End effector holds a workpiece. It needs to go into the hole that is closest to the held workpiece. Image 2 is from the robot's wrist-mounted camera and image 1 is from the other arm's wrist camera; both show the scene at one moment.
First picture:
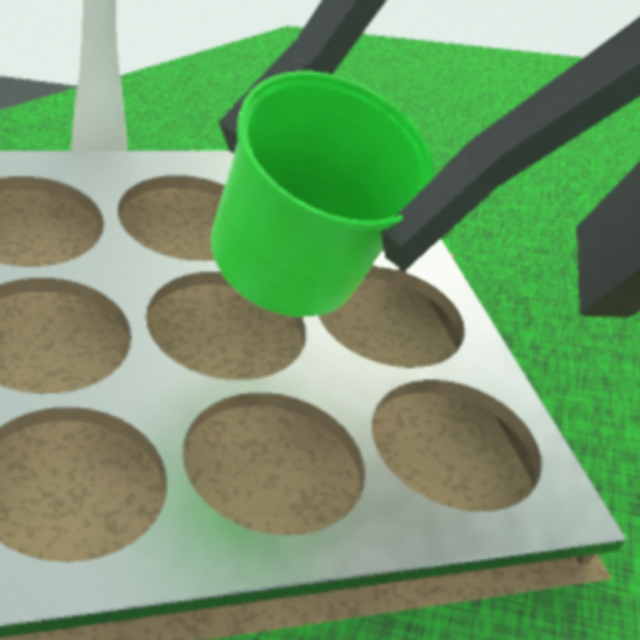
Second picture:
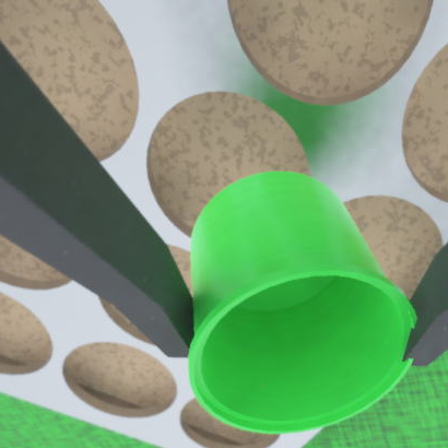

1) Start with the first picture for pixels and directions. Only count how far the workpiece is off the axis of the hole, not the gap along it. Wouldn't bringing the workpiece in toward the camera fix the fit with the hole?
No

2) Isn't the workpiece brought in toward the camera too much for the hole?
Yes

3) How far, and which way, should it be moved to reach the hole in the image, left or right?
11.9 mm left

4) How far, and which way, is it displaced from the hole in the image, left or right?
11.9 mm right

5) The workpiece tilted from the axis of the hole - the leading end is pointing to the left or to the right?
left

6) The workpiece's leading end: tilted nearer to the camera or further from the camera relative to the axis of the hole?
further

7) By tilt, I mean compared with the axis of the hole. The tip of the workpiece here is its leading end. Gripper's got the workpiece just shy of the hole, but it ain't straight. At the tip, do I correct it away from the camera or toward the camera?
Toward
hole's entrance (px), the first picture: (227, 322)
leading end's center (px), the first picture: (285, 253)
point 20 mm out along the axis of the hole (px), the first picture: (237, 268)
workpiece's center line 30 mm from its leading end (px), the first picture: (325, 172)
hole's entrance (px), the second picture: (228, 181)
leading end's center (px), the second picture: (272, 249)
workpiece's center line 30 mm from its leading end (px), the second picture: (297, 334)
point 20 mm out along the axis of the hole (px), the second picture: (220, 217)
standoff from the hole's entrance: 34.6 mm
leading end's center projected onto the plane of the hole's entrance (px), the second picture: (279, 182)
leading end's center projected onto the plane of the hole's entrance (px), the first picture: (263, 351)
